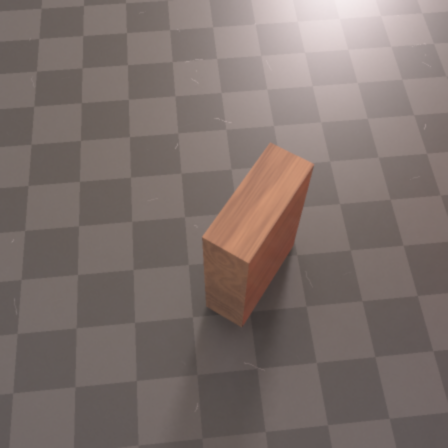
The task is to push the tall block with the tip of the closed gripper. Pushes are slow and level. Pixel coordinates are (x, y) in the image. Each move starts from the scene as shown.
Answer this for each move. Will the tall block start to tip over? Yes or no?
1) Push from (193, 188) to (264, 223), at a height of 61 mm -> Yes
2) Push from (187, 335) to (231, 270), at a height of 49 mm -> No
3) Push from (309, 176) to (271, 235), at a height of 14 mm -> No
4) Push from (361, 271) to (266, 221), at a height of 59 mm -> Yes
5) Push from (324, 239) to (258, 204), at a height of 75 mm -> Yes
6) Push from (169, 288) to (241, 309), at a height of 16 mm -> No
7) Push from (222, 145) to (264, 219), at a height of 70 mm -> Yes
